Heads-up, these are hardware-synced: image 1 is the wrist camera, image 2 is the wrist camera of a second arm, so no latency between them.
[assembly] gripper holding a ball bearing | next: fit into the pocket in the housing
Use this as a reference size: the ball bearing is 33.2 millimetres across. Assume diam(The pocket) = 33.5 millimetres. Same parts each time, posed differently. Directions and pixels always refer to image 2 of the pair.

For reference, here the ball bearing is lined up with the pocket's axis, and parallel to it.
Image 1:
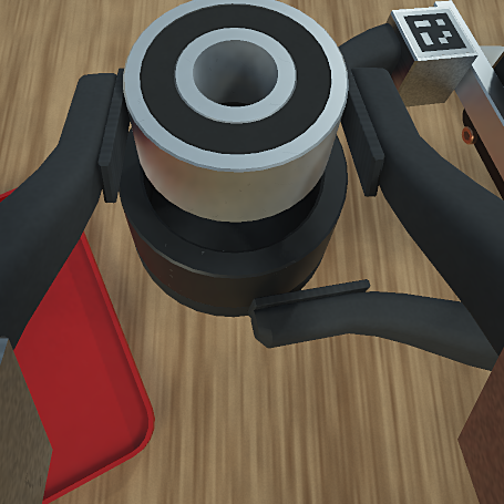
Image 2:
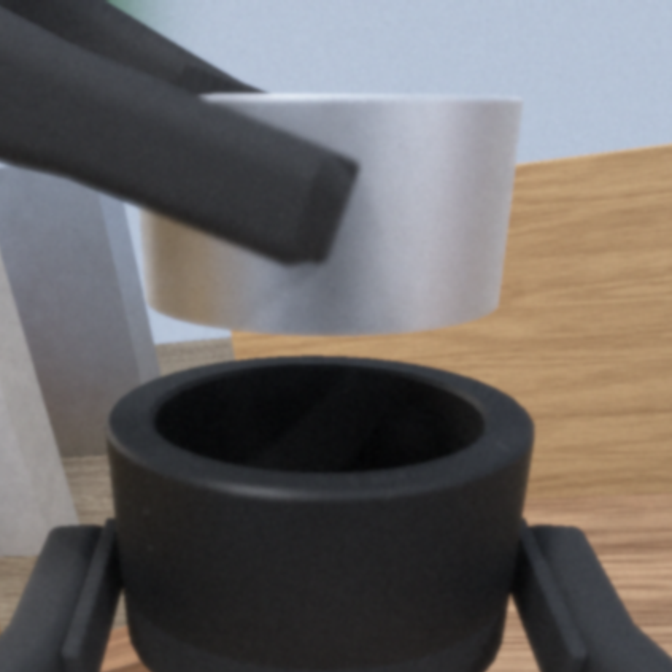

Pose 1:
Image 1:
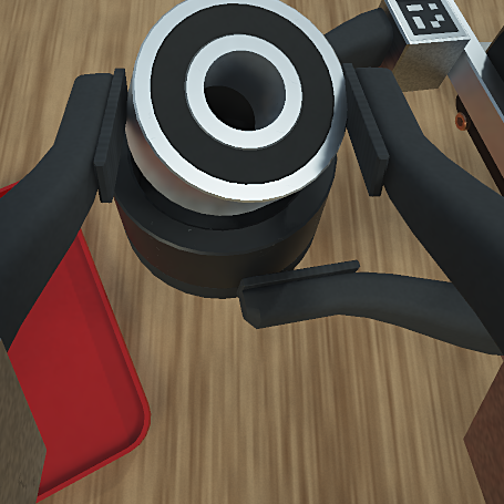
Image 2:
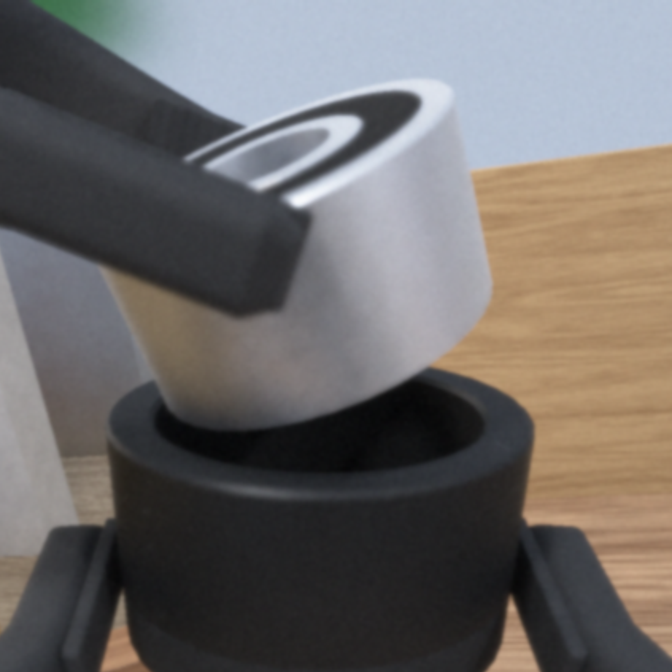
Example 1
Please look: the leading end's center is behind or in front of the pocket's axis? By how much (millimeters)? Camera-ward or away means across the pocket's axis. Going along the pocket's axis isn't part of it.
0.0 mm

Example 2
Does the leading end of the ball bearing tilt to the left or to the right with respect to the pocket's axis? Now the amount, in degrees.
19° right

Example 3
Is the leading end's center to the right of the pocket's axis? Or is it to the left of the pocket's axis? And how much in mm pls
0.0 mm

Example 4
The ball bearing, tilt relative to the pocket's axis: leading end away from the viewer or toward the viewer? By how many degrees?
11° away

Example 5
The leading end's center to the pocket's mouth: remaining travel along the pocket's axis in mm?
7.8 mm

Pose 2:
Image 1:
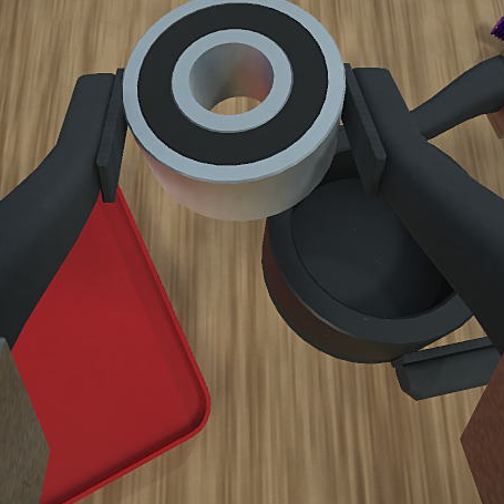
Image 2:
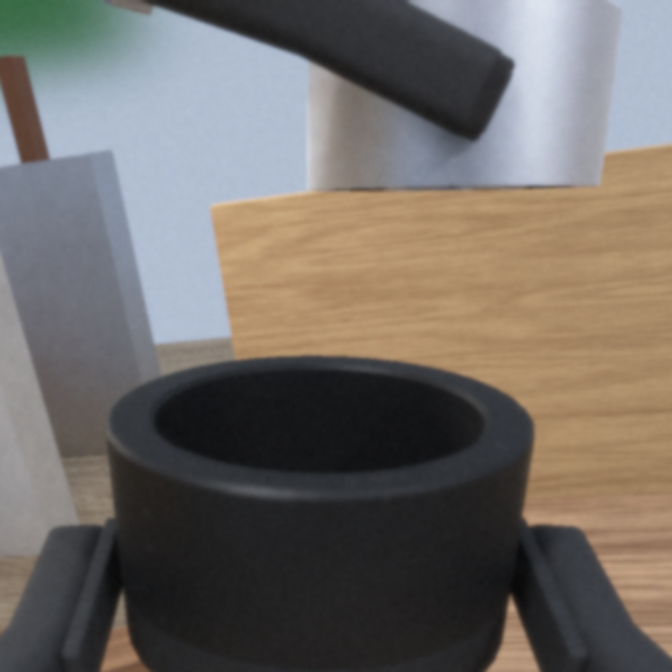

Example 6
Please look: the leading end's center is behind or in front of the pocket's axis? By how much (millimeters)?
26.0 mm behind

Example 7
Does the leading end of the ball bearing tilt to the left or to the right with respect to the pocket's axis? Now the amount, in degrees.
1° right

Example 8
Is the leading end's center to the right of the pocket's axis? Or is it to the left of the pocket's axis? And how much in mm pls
12.7 mm right

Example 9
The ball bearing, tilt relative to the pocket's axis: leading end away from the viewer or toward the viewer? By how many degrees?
5° toward

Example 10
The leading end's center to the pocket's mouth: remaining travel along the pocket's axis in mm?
18.6 mm

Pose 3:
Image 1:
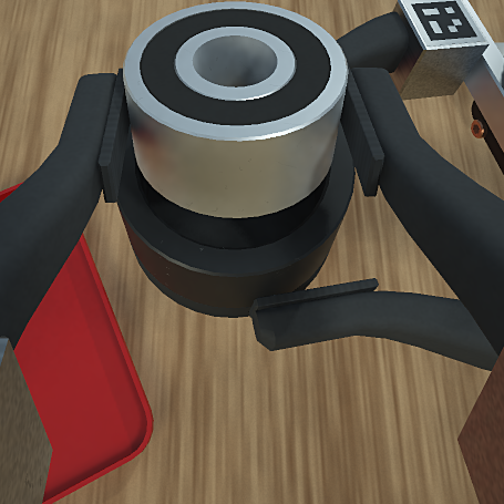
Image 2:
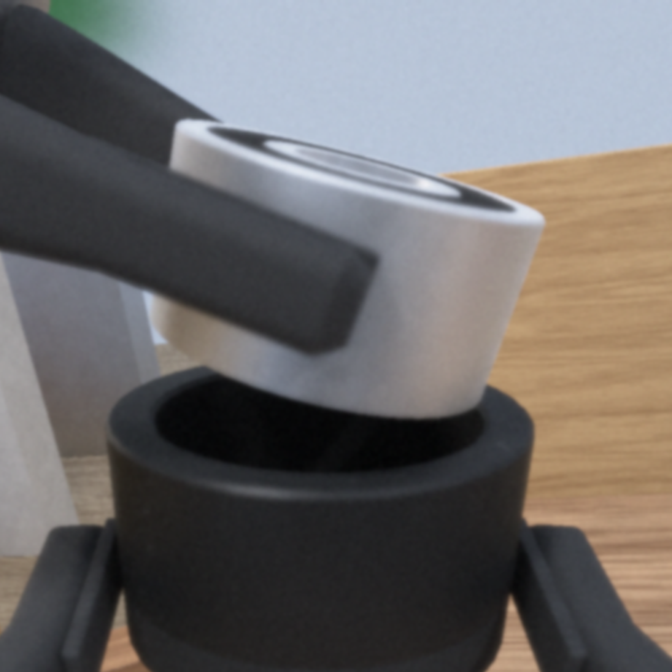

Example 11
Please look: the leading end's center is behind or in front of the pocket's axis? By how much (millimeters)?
0.1 mm in front

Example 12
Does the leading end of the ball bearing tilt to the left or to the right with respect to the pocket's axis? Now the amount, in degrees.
13° left

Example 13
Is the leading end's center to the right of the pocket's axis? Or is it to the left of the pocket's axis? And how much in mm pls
0.1 mm left

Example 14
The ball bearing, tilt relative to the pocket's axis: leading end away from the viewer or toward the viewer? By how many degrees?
2° away

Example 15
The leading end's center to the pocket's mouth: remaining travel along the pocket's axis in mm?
6.3 mm
